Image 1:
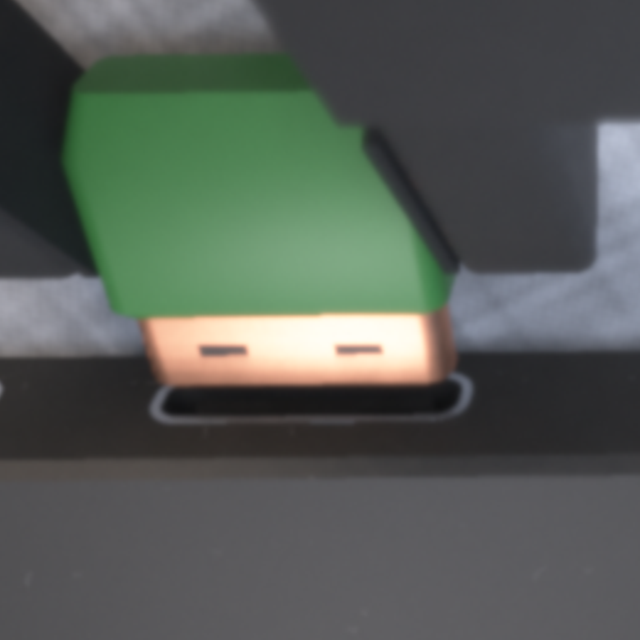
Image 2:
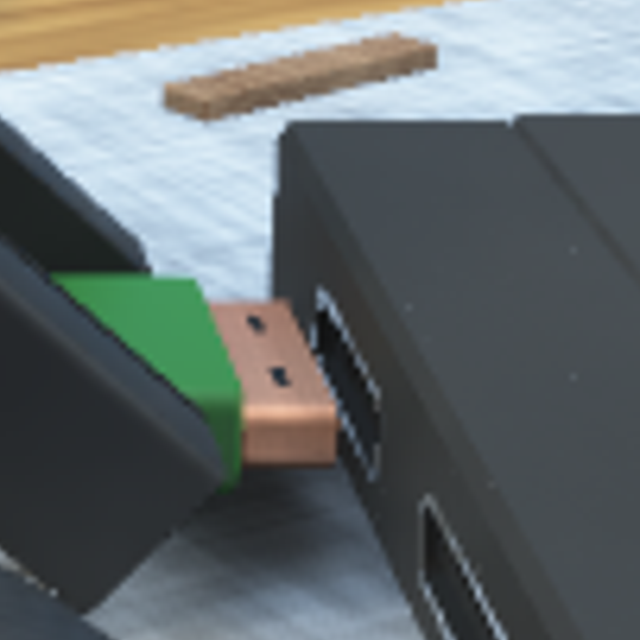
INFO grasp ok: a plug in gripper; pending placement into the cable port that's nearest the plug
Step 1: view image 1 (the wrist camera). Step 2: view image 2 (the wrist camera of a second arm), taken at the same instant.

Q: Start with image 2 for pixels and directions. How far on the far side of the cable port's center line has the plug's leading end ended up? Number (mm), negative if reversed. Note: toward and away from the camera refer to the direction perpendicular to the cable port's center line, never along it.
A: 0
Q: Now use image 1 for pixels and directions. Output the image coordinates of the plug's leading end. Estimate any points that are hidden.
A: [307, 367]
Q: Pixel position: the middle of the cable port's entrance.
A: [312, 397]
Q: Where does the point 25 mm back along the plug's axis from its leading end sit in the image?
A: [249, 126]
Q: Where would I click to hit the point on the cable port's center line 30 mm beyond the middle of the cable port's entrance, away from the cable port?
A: [245, 107]
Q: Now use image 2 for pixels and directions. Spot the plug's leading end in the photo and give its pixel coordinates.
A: [309, 381]
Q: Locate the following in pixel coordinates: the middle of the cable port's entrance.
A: [347, 380]
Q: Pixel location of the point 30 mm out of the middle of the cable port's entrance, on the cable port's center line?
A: [19, 384]
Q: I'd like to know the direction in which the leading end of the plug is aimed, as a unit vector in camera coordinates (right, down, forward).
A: [0.99, 0.01, 0.11]
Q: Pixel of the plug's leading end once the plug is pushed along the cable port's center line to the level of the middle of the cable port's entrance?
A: [346, 381]
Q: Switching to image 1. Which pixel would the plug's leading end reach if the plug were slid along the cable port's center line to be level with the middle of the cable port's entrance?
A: [314, 397]
